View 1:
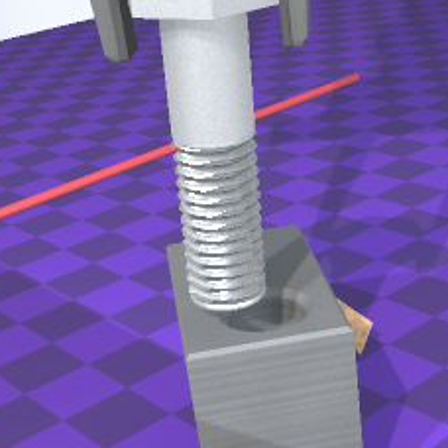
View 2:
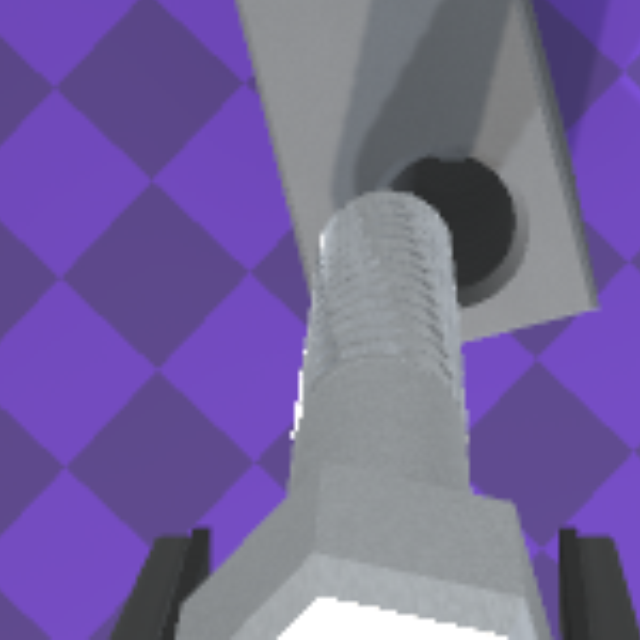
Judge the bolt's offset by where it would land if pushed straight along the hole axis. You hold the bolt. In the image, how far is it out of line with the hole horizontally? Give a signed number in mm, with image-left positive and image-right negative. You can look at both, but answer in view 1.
+9.0 mm
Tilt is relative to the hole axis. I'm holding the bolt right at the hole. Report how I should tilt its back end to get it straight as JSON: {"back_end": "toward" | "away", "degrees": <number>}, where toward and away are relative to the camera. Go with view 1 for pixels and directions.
{"back_end": "away", "degrees": 2}
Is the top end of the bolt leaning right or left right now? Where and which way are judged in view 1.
Right
